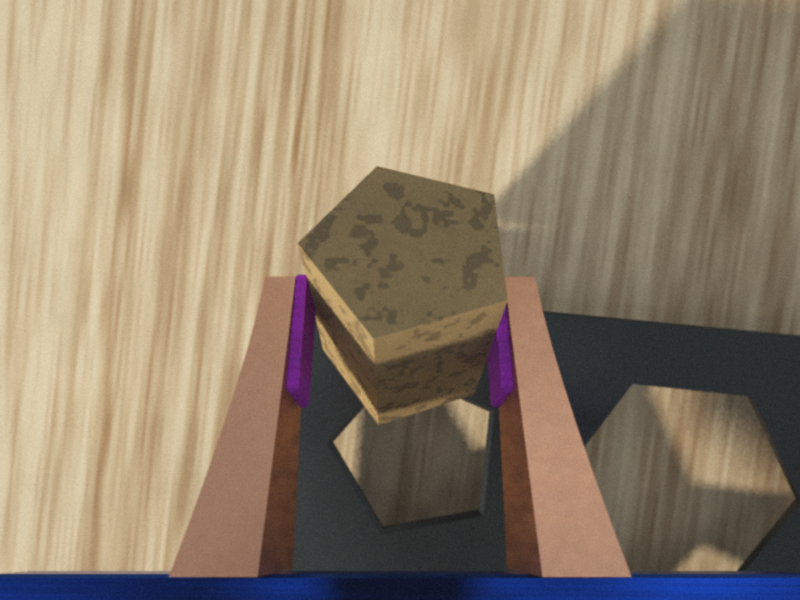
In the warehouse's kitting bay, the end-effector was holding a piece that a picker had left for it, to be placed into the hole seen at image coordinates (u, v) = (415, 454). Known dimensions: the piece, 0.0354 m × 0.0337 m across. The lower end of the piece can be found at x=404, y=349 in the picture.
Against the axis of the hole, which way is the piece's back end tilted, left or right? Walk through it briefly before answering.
Leading end at x=404, y=349
30 mm back along its center line: x=408, y=276
If it were straight, that would be at x=388, y=371
The difference has a component of 17.0 px right
At about 5.59 px/mm, that's 17.0 / 5.59 = 3.0 mm
Its back end leans asin(3.0 / 30) = 6° that way, so its leading end points left
Answer: Right
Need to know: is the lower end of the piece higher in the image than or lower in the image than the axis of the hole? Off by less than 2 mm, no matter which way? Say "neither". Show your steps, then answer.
Leading end at x=404, y=349, hole at x=415, y=454
Gap along the axis ≈ 9.1 mm
Pushed straight in, it lands at x=408, y=344
Its miss has a component of 109.5 px toward the top of the picture
Scale that way ≈ 4.02 px/mm
Offset = 109.5 / 4.02 = 27.2 mm
Answer: Higher
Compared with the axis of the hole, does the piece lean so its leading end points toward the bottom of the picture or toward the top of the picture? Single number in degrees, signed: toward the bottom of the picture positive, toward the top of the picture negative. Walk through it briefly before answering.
Leading end at x=404, y=349
30 mm back along its center line: x=408, y=276
If it were straight, that would be at x=388, y=371
The difference has a component of 92.2 px toward the top of the picture
At about 5.61 px/mm, that's 92.2 / 5.61 = 16.4 mm
Its back end leans asin(16.4 / 30) = 33° that way, so its leading end points toward the bottom of the picture
Answer: +33
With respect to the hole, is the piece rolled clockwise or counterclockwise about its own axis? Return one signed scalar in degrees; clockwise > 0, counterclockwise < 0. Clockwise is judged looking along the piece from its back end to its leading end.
-7
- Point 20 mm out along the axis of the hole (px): x=407, y=484
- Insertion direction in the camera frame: [0.10, -0.03, 0.99]
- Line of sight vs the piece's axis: 26°
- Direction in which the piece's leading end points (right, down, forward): [-0.01, 0.52, 0.85]
